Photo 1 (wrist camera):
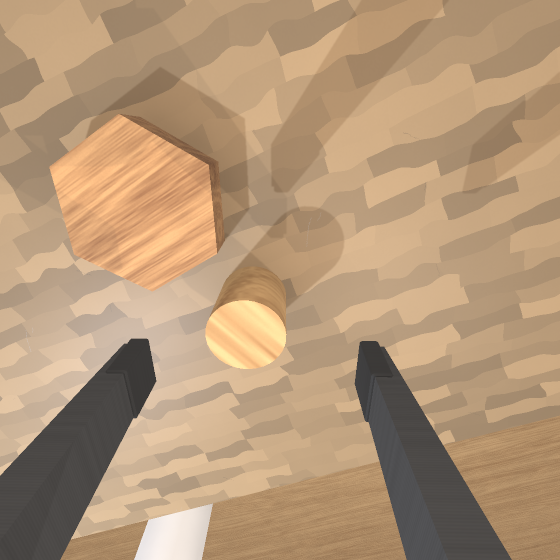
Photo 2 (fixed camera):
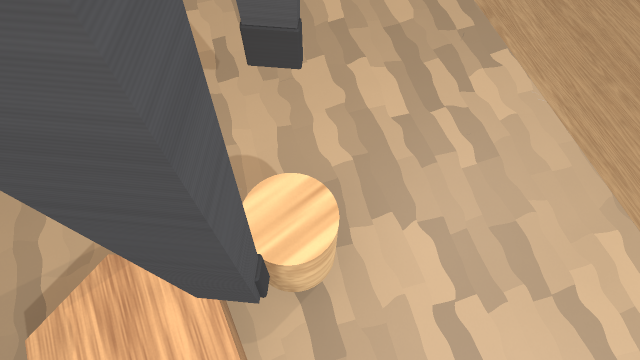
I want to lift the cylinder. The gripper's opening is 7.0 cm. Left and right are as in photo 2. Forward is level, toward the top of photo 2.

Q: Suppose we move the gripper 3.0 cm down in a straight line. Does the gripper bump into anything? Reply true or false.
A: false
